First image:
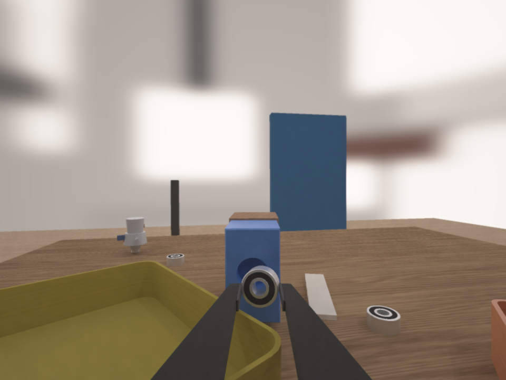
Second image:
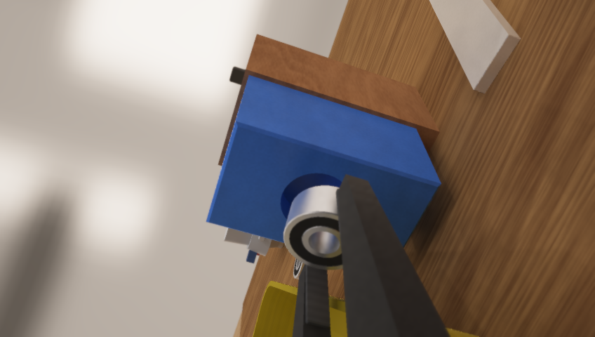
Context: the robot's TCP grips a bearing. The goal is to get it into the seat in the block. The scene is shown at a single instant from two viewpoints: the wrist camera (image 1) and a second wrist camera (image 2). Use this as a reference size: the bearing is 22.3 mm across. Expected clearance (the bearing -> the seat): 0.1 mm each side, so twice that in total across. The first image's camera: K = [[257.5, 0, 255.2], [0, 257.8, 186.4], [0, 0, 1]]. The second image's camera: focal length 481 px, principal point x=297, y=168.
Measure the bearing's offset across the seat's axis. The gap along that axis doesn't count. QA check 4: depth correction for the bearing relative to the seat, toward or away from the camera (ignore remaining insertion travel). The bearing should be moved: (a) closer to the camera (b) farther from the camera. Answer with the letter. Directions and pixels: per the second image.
b

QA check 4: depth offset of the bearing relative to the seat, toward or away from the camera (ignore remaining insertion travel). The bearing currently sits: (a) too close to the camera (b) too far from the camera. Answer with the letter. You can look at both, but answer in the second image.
a

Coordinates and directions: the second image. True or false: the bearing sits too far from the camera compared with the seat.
False

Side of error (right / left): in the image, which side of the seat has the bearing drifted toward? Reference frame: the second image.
Right

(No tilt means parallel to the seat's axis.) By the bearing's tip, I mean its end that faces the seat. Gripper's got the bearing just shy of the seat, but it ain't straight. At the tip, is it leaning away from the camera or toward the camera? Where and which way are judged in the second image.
Toward

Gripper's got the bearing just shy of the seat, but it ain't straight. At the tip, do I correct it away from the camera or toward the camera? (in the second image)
Away

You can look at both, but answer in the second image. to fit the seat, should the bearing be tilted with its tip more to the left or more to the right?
left
